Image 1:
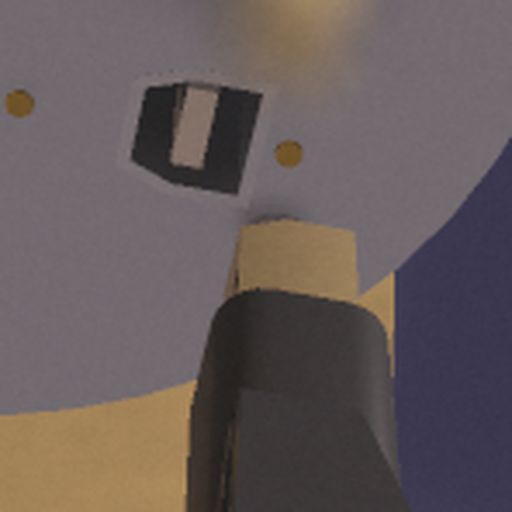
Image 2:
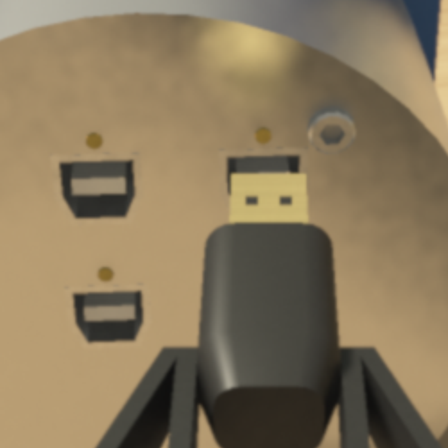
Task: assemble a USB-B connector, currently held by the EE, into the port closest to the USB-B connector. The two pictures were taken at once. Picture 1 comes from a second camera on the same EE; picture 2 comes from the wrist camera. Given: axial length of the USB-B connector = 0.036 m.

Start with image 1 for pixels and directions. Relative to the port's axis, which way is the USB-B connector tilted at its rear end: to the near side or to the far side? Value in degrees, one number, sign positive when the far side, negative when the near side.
-3
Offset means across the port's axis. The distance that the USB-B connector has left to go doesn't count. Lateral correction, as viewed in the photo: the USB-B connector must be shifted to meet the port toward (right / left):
Left
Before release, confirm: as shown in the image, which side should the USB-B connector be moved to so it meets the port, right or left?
Left
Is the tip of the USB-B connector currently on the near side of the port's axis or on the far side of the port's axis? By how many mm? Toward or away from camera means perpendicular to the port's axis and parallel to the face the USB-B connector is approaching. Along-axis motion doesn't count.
far side, 0.9 mm
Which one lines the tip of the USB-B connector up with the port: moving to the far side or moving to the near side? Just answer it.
near side
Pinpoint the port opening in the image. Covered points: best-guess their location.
(194, 134)
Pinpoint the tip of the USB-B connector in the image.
(285, 270)
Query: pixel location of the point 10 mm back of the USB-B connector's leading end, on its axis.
(287, 358)
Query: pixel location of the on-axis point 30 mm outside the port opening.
(174, 407)
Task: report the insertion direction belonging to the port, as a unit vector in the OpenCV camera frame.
[0.01, -0.62, 0.78]
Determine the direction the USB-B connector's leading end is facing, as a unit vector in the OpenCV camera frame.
[0.00, -0.57, 0.82]
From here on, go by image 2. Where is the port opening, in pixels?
(263, 184)
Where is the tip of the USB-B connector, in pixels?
(268, 201)
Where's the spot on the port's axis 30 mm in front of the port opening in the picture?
(280, 336)
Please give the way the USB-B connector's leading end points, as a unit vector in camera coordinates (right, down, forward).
[0.00, -0.57, 0.82]
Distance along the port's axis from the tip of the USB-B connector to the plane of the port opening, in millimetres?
14.5 mm
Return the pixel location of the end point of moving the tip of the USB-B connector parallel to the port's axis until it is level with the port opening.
(261, 136)
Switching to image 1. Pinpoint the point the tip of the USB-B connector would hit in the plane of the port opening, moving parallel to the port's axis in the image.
(287, 149)
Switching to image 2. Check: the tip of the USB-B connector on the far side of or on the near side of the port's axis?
near side
